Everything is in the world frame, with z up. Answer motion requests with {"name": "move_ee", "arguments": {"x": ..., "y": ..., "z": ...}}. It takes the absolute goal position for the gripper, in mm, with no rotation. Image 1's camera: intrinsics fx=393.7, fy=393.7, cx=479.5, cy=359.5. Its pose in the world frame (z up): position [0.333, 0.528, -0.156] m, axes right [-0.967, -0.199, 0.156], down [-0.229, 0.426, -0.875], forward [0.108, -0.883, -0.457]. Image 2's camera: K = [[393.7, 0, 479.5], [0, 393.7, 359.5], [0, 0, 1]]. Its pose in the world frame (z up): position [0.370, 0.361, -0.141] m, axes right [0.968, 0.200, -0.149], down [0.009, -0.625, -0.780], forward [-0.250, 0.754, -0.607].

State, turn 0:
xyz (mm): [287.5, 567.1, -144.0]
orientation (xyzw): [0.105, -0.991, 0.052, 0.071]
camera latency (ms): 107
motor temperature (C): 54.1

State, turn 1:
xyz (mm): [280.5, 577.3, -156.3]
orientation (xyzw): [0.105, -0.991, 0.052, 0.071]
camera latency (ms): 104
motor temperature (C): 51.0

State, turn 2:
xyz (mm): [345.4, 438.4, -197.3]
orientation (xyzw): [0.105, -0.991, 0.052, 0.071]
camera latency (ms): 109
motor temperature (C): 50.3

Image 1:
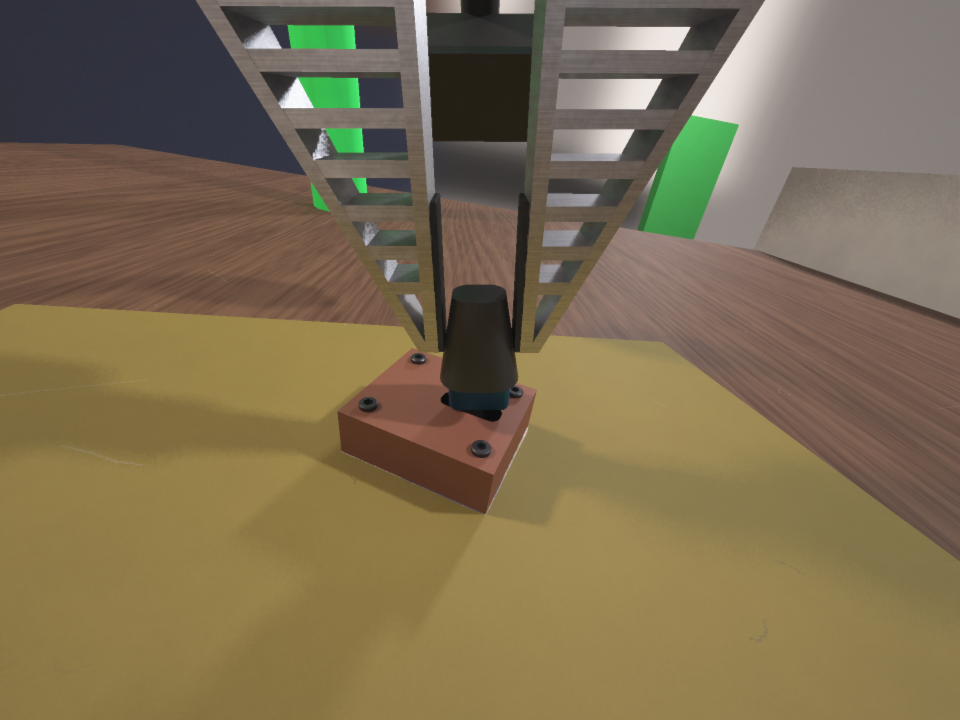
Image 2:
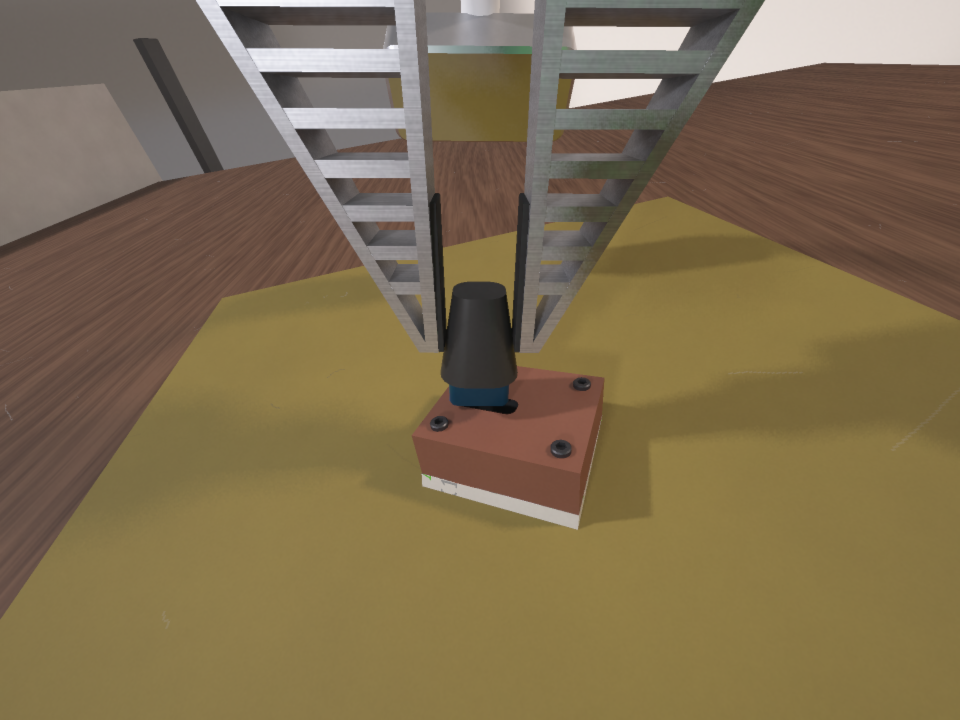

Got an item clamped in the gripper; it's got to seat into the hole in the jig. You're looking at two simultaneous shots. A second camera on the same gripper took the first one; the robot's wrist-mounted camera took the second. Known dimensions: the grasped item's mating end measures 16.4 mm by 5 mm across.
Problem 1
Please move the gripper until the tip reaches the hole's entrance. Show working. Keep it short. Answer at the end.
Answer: Now at [345.4, 438.4, -197.3]
Move by [2.1, 0.2, -1.1]
x: 345.4 + 2.1 = 347.5
y: 438.4 + 0.2 = 438.6
z: -197.3 - 1.1 = -198.4
Answer: {"name": "move_ee", "arguments": {"x": 347.5, "y": 438.6, "z": -198.4}}
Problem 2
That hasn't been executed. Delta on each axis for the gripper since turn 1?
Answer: [64.9, -138.9, -41.0]
